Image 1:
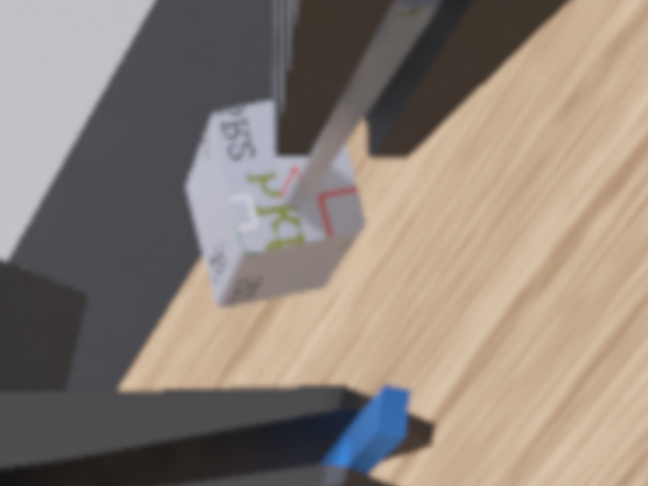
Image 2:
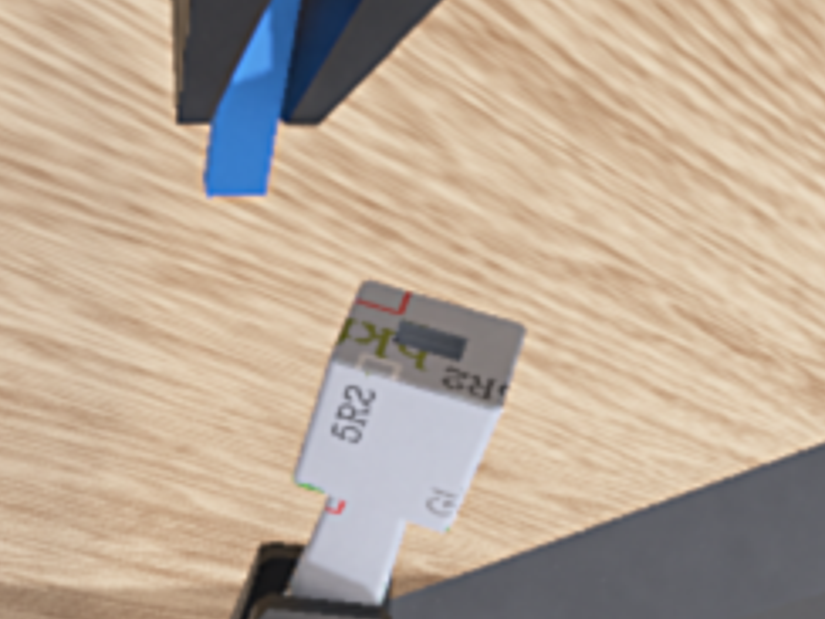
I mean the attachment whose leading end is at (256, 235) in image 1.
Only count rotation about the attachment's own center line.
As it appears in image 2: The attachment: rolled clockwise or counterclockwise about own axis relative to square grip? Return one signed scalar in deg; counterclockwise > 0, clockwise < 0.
-14
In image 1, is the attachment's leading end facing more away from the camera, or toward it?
away
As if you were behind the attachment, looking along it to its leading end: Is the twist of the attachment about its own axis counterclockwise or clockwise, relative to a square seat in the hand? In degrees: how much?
14° counterclockwise
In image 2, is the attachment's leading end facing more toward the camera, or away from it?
toward
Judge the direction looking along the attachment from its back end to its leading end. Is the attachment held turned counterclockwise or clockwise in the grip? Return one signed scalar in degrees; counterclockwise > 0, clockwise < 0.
14
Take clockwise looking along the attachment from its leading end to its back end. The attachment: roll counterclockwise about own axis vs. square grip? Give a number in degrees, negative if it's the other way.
-14
